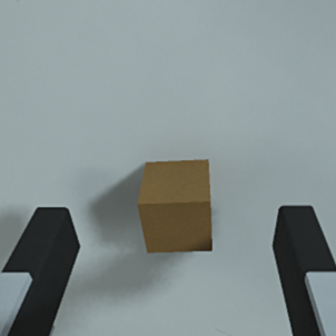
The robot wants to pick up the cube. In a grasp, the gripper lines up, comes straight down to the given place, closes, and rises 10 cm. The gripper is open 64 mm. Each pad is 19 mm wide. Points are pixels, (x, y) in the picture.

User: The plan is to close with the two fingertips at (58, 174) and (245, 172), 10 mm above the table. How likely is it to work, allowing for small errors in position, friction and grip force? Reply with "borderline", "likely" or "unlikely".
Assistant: likely
